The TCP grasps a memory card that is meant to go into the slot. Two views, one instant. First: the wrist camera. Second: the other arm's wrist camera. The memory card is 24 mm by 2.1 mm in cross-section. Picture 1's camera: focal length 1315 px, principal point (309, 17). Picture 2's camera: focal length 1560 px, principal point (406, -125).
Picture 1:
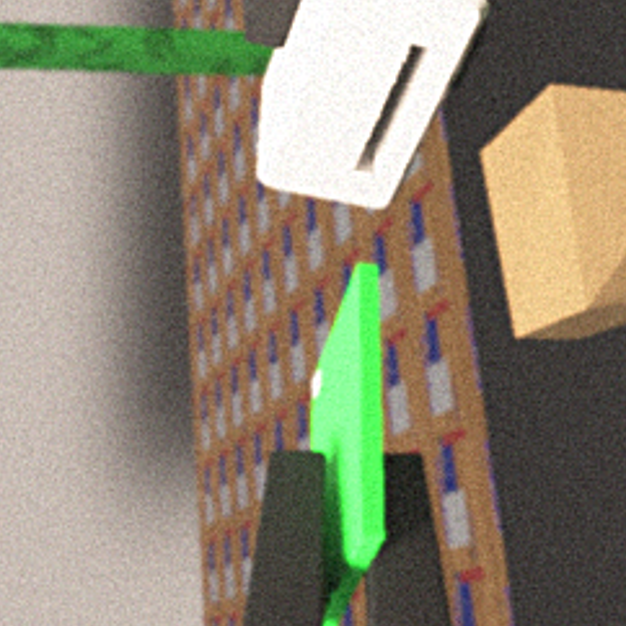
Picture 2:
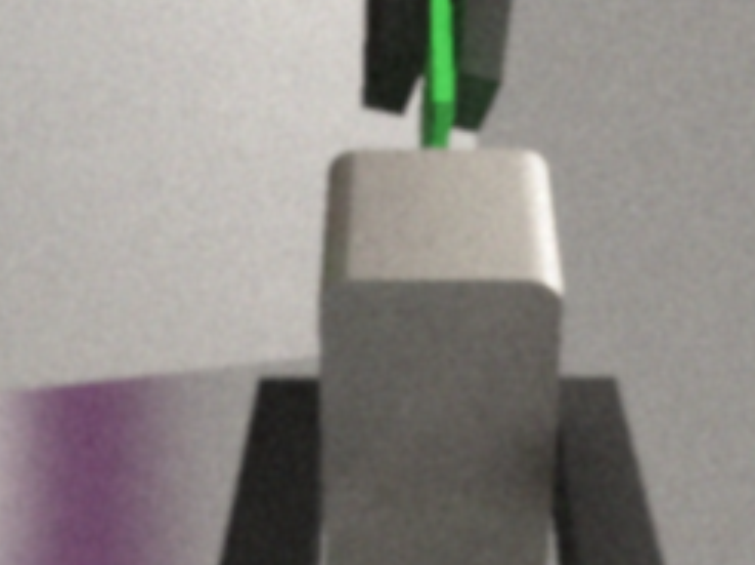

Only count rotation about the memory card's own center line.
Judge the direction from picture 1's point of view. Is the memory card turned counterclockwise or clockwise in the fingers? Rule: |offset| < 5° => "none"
Clockwise
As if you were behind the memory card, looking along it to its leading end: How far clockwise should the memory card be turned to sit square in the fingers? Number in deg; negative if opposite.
-11.8
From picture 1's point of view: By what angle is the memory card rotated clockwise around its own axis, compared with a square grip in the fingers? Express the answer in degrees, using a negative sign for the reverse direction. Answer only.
11.8
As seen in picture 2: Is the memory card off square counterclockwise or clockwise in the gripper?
Counterclockwise
